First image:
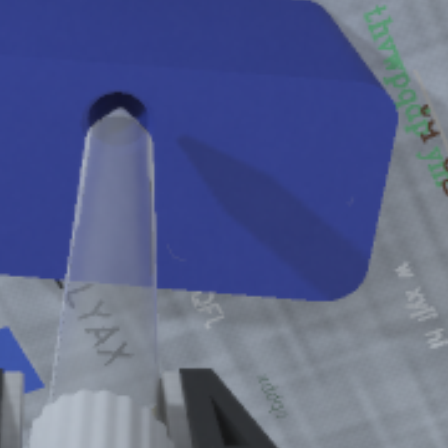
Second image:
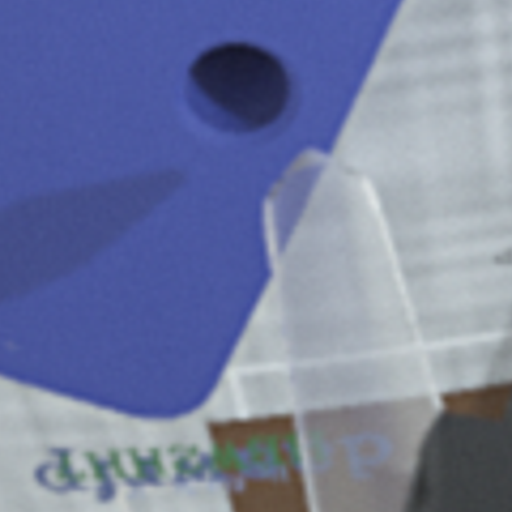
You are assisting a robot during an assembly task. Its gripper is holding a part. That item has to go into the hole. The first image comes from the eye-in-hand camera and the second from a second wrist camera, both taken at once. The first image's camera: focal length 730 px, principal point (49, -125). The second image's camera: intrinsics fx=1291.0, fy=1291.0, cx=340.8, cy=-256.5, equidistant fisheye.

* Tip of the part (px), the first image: (120, 115)
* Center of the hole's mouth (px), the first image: (118, 123)
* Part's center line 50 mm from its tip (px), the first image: (108, 335)
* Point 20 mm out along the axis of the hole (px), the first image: (123, 190)
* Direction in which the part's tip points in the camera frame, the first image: [0.12, -0.19, 0.97]
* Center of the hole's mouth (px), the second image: (236, 94)
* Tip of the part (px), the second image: (309, 161)
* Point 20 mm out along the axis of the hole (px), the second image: (232, 194)
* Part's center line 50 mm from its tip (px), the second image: (384, 482)
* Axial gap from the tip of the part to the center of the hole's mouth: 10 mm
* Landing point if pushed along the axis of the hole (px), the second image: (307, 111)
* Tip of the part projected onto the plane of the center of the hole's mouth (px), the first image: (118, 85)
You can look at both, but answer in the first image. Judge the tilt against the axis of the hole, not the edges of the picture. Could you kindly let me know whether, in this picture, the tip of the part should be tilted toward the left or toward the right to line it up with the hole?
The tip should be tilted toward the left.
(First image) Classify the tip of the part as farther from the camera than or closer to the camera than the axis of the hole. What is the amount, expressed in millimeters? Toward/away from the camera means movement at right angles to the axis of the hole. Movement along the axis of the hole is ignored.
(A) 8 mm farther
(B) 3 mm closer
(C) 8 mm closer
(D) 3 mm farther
C
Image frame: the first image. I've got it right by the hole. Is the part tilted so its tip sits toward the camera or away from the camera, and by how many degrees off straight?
Tip away from the camera, 4°
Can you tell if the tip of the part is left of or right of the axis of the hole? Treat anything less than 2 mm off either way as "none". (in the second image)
Right
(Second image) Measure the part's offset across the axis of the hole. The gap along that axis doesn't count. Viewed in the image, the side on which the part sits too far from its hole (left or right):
Right
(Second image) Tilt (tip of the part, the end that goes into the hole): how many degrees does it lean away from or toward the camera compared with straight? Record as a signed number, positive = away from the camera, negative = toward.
3°
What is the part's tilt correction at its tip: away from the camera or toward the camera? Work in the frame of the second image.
The tip needs 3° toward the camera.
